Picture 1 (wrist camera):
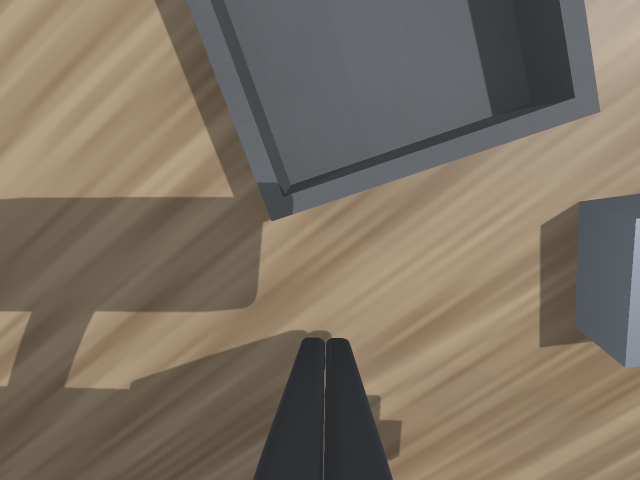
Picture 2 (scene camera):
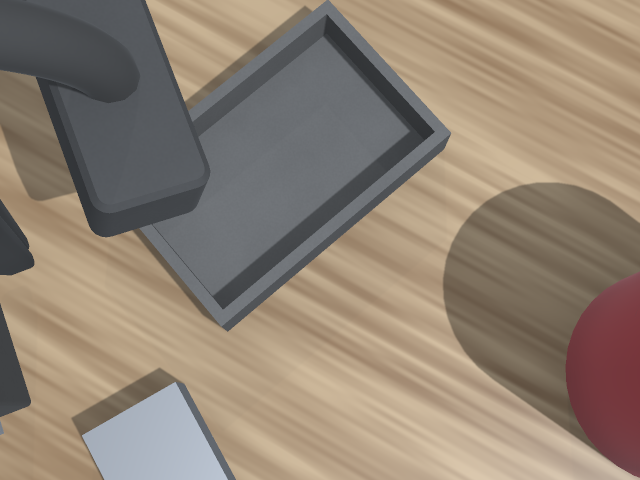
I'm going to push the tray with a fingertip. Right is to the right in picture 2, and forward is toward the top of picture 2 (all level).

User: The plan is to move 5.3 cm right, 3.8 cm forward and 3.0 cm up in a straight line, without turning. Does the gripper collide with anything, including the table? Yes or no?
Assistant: No
